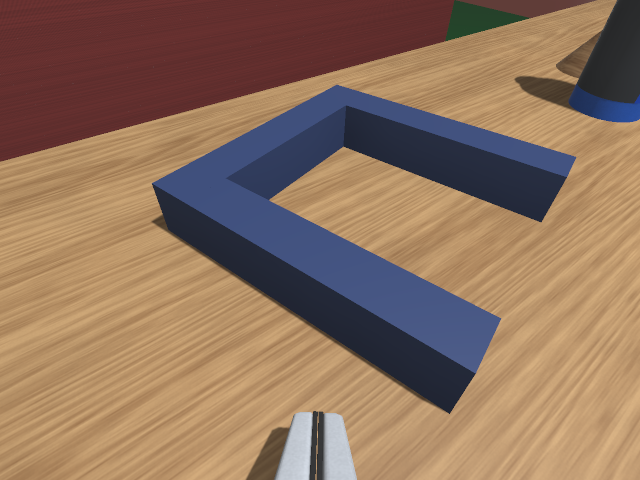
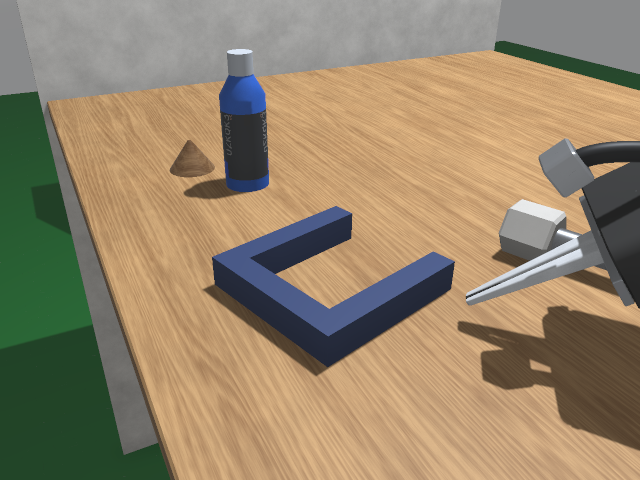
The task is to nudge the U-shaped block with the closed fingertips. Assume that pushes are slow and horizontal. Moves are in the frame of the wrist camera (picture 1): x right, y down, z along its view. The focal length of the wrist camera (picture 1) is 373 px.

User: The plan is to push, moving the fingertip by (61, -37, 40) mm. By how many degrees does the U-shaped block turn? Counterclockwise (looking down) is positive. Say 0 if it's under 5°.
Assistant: 19
